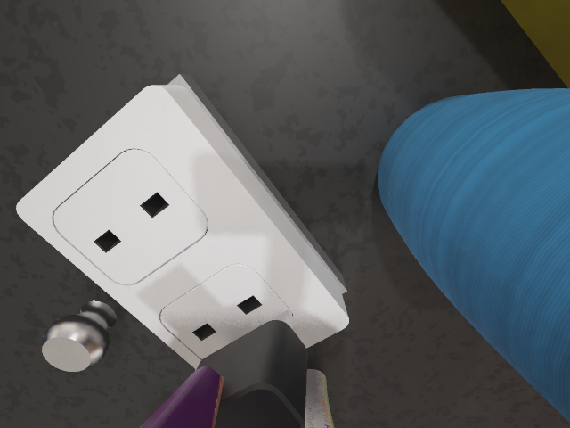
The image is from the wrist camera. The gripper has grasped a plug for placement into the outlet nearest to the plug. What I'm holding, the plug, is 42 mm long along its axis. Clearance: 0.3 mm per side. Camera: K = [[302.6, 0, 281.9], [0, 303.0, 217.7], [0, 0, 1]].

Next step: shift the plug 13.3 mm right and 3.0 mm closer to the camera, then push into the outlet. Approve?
Not yet. That move goes the wrong way. Swing the plug's tail end 7 degrees right and 7 degrees farther from the camera, pivoting on its leading end. Shift the plug 13.3 mm left and 3.0 mm closer to the camera. Then push it straight in.
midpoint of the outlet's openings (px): (226, 318)
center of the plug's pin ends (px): (260, 330)
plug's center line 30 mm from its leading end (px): (241, 395)
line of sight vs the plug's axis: 37 degrees
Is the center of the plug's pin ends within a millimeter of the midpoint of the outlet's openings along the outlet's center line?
yes
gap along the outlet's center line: 0.4 mm
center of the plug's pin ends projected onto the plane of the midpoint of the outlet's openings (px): (260, 329)
